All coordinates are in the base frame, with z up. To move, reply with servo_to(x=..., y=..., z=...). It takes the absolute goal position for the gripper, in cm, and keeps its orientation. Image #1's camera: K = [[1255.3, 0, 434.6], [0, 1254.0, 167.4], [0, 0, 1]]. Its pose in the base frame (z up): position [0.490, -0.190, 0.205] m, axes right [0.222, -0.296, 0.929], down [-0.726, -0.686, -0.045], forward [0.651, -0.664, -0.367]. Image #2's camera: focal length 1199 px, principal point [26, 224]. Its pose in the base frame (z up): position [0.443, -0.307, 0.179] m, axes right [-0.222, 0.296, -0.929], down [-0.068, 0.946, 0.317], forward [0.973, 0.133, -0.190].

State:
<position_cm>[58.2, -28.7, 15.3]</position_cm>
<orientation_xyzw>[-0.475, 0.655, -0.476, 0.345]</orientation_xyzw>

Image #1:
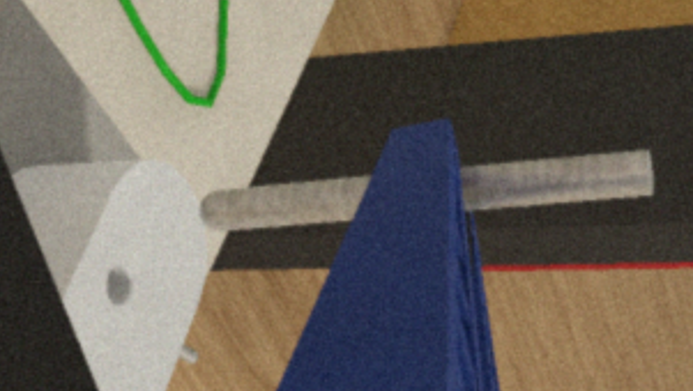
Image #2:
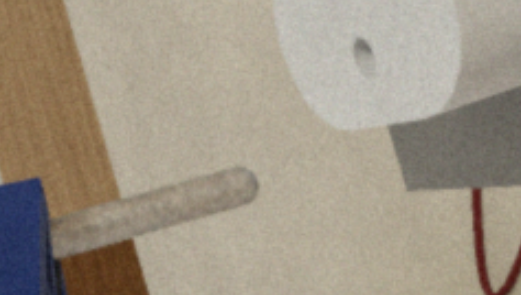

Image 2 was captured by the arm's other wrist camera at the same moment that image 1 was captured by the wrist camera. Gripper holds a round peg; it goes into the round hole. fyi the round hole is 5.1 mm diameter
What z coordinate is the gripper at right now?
15.3 cm
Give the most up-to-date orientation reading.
[-0.475, 0.655, -0.476, 0.345]
